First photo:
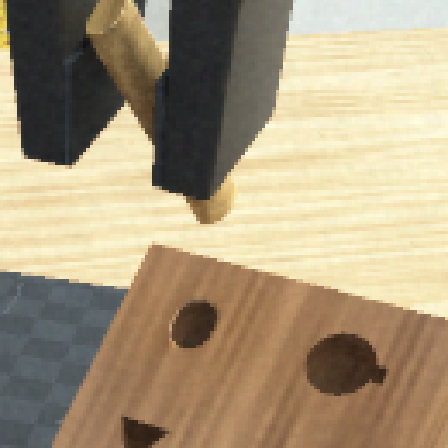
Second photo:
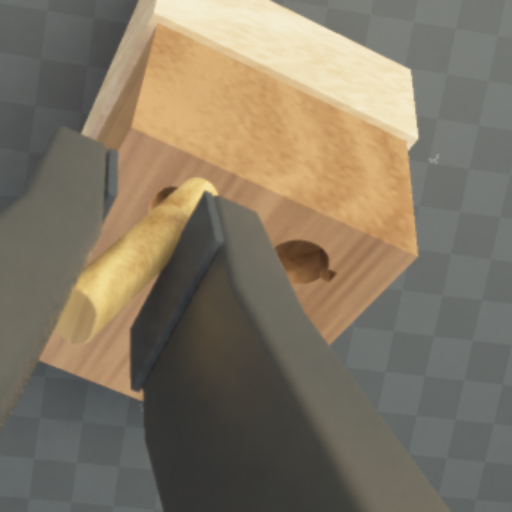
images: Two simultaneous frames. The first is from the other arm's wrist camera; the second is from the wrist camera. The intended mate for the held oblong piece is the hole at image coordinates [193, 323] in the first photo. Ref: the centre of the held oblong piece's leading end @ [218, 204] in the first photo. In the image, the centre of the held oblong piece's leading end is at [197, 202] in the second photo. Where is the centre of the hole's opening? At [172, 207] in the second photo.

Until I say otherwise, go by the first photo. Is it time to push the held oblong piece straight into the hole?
No. Tilt the held oblong piece's rear end 16.7 deg right and 17.9 deg closer to the camera, pivoting on its tip. Twist it 11.3 deg clockwise, as seen from its rear end. Shift the held oblong piece 6.9 mm left and 11.7 mm closer to the camera. Then slide it straight in.

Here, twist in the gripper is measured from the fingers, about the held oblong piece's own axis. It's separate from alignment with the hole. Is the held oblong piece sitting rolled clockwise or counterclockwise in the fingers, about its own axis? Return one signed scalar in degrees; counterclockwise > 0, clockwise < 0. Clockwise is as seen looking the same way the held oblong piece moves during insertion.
10.1
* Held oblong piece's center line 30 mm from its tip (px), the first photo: [128, 51]
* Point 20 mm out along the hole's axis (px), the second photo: [156, 291]
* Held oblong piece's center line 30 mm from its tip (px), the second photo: [101, 291]
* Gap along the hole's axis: 12.6 mm
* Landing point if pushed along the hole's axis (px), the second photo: [205, 151]
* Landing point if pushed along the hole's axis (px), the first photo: [225, 251]

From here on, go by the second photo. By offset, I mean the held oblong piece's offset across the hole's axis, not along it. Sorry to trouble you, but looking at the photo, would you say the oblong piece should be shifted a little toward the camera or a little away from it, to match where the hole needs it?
away

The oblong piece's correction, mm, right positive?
-3.9 mm
